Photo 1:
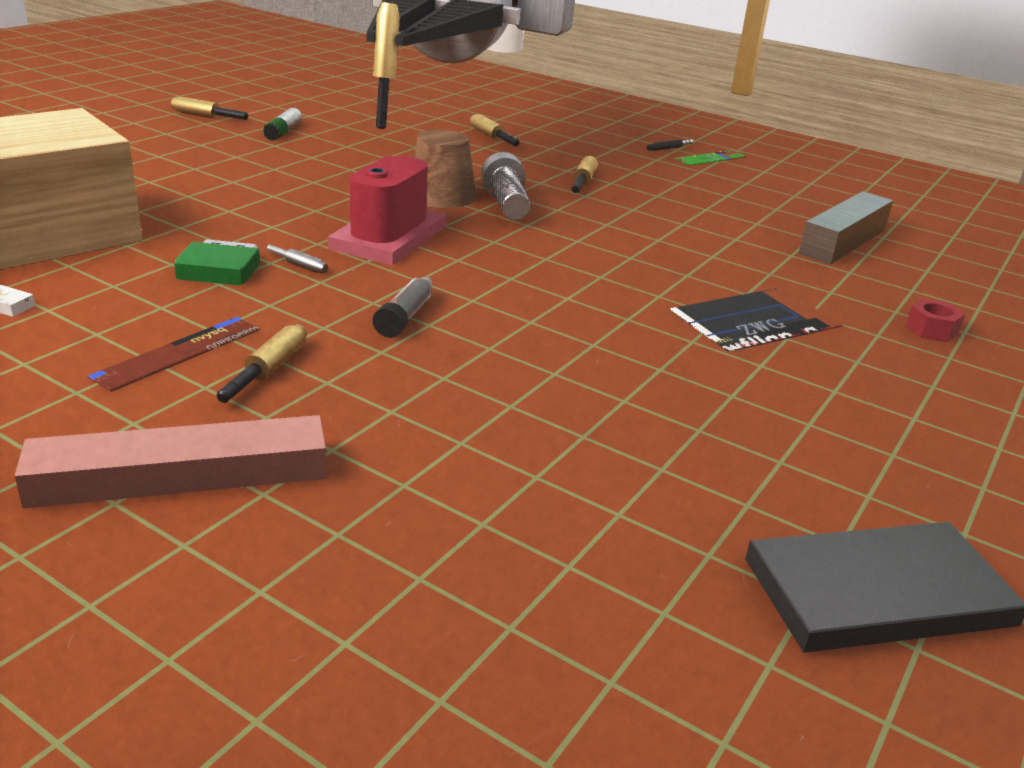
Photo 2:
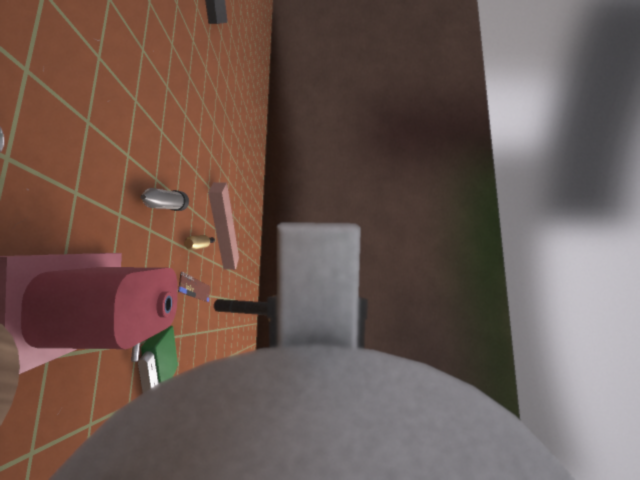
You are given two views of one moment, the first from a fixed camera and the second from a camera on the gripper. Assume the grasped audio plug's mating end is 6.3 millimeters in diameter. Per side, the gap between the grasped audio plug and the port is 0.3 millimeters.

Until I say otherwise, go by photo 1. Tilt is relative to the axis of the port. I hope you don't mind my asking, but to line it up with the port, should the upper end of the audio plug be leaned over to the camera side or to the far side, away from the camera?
Camera side

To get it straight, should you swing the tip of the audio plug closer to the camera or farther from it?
farther

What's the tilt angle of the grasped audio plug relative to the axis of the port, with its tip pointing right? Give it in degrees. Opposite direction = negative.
-4

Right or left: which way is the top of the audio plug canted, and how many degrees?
Right, 4 degrees

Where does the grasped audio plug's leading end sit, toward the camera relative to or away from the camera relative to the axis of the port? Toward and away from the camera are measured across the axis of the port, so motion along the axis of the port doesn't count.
away

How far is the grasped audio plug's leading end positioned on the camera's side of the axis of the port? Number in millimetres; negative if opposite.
-2.9

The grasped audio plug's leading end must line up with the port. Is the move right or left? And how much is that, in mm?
left, 2.2 mm

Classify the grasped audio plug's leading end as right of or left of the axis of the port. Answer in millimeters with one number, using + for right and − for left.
2.2
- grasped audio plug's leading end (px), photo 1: (380, 128)
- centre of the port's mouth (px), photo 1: (377, 170)
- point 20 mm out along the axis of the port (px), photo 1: (377, 138)
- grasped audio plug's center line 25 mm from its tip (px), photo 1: (383, 85)
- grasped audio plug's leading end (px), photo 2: (215, 305)
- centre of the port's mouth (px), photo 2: (168, 304)
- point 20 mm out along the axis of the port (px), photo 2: (207, 304)
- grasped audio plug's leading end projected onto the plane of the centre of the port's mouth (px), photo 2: (165, 304)
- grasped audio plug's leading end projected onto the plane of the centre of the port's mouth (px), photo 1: (380, 169)
